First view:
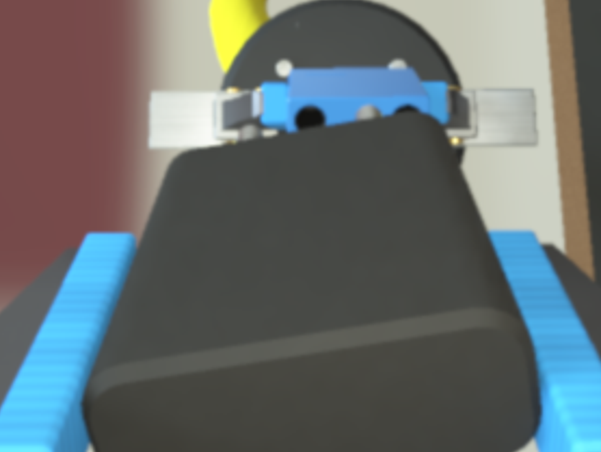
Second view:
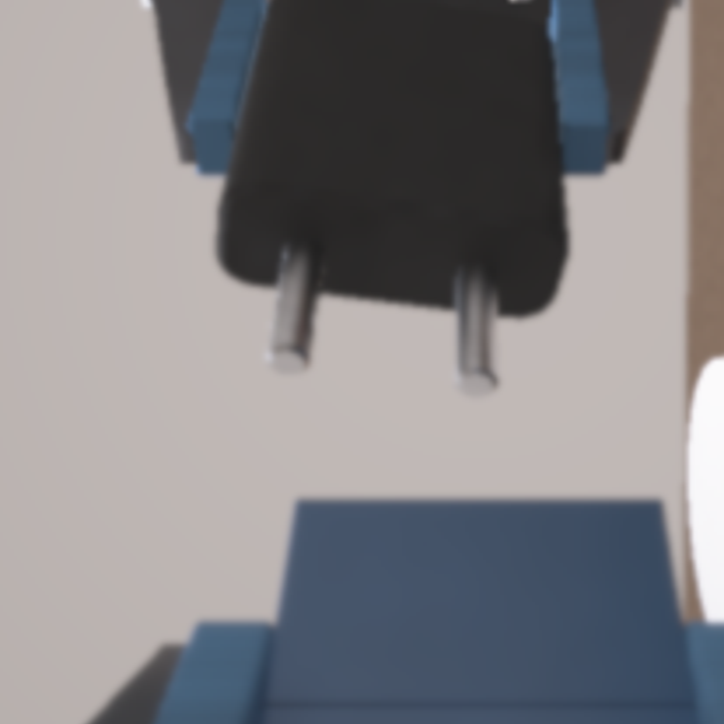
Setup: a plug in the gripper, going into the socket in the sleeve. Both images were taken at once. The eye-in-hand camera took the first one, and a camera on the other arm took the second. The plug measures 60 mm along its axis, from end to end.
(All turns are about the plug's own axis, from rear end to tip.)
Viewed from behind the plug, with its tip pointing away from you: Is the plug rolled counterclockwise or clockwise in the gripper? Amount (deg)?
counterclockwise, 10°
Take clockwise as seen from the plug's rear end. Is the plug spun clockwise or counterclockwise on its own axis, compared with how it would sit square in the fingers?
counterclockwise
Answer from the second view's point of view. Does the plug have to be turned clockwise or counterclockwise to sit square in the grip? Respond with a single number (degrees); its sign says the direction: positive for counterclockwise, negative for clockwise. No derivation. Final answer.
10
